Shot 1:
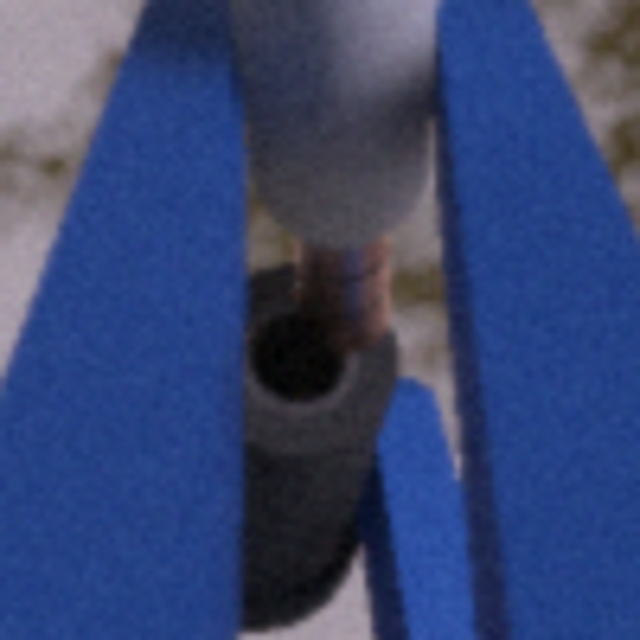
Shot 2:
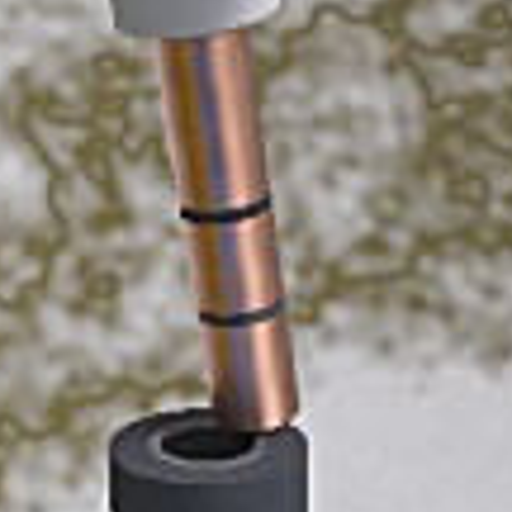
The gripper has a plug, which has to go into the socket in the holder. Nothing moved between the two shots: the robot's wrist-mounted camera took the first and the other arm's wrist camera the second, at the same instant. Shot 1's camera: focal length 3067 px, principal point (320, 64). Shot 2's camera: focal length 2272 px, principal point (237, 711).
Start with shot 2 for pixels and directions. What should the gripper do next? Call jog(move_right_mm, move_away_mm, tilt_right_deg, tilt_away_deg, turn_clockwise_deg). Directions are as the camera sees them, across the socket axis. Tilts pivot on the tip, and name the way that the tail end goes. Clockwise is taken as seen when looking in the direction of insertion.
jog(-3.7, -2.7, 8, 4, 0)
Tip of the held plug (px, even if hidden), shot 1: (345, 315)
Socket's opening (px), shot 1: (297, 357)
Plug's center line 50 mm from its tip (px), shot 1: (335, 33)
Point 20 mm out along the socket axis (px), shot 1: (329, 241)
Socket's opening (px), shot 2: (208, 444)
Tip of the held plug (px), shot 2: (258, 423)
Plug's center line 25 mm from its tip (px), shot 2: (208, 86)
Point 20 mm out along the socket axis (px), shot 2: (204, 168)
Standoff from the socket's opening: 0.5 mm
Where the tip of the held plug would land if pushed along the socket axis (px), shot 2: (258, 429)
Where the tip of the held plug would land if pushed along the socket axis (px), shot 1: (344, 318)
